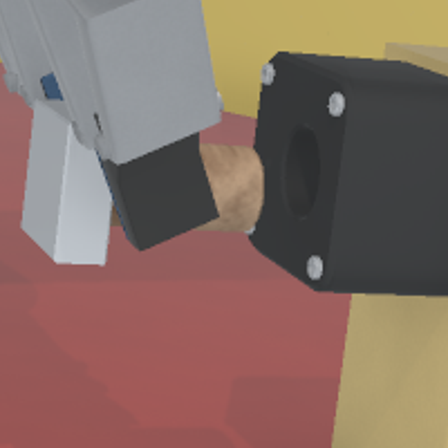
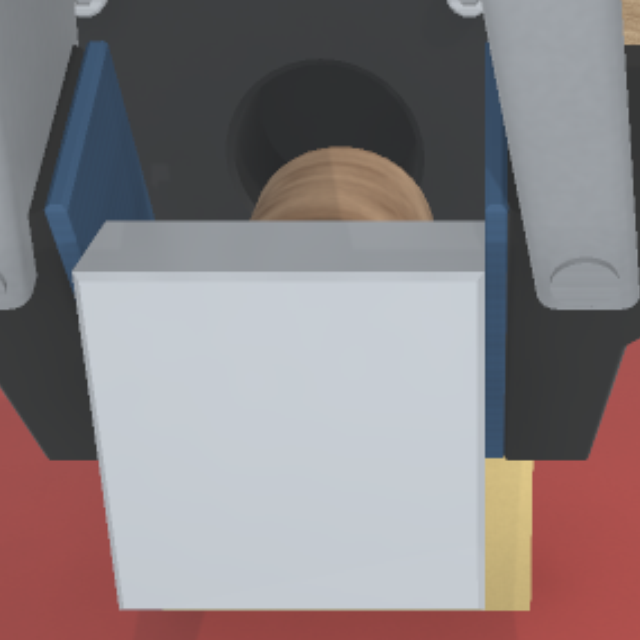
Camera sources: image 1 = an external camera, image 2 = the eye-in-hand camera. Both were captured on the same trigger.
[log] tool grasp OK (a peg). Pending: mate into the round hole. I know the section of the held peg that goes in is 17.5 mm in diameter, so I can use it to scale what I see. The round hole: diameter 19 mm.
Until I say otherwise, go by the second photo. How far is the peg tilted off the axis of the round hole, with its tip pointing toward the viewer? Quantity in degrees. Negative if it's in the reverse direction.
0
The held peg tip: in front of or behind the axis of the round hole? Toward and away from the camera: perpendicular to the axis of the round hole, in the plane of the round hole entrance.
Behind
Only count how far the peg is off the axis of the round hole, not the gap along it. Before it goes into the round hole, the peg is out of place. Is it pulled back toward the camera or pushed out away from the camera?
Pushed out
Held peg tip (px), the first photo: (249, 189)
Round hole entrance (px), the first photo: (299, 172)
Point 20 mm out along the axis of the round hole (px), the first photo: (209, 166)
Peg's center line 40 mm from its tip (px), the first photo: (60, 179)
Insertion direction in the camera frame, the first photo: [0.95, 0.07, 0.31]
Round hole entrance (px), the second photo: (325, 157)
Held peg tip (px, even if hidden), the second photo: (344, 231)
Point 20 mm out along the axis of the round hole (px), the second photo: (303, 226)
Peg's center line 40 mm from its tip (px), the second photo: (295, 430)
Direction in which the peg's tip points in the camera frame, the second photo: [0.00, -0.45, 0.89]
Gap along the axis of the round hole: 11.7 mm
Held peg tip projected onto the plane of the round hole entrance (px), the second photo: (354, 191)
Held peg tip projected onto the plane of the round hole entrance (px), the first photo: (302, 192)
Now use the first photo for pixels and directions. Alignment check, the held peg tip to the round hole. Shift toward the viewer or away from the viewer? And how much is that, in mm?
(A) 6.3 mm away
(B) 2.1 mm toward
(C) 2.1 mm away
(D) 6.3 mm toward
C
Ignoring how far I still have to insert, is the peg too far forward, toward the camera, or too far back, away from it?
It's too far forward.
